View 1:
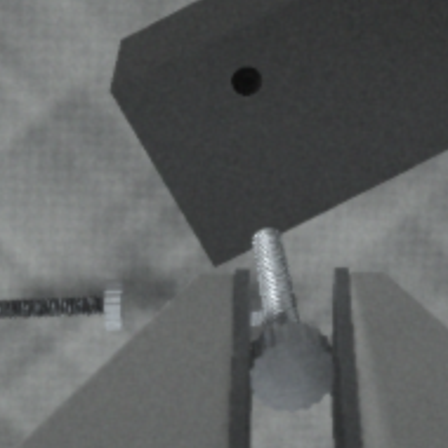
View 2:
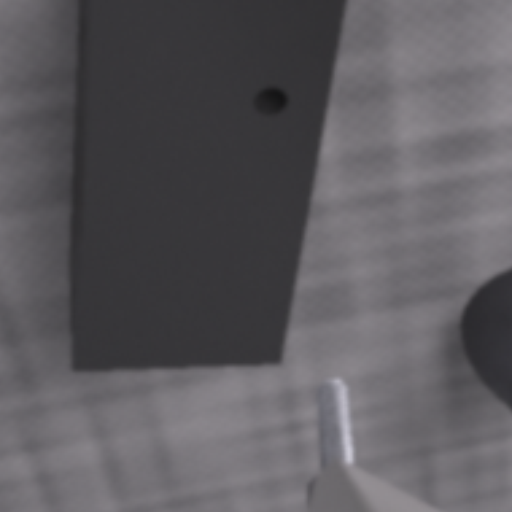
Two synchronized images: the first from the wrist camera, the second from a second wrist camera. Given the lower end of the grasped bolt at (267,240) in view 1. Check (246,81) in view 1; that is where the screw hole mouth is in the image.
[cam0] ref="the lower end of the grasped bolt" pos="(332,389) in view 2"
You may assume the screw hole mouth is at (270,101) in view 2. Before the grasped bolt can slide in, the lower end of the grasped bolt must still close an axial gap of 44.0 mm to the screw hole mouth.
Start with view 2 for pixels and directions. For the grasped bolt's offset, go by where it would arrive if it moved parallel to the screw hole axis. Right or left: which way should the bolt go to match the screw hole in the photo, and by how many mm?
Right, 0.6 mm

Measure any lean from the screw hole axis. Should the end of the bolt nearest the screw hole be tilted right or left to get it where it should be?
left

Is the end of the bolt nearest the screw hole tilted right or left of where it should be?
right

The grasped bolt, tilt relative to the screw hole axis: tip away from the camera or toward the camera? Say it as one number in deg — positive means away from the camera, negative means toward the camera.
2

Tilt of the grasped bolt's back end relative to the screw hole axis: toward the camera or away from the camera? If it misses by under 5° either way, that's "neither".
neither

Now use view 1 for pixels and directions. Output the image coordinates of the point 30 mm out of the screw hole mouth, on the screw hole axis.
(255,177)

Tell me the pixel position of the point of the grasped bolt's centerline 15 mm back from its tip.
(286,340)

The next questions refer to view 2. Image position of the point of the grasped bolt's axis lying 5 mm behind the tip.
(335,432)

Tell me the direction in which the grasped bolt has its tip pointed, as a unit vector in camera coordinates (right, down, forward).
[-0.07, -0.60, 0.80]

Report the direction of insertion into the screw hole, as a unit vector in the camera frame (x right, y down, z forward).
[-0.19, -0.60, 0.77]

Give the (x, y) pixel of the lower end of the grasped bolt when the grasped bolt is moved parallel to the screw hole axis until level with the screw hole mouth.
(265,104)

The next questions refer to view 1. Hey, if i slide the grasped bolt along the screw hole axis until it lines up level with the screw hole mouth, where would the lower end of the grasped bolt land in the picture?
(251,83)
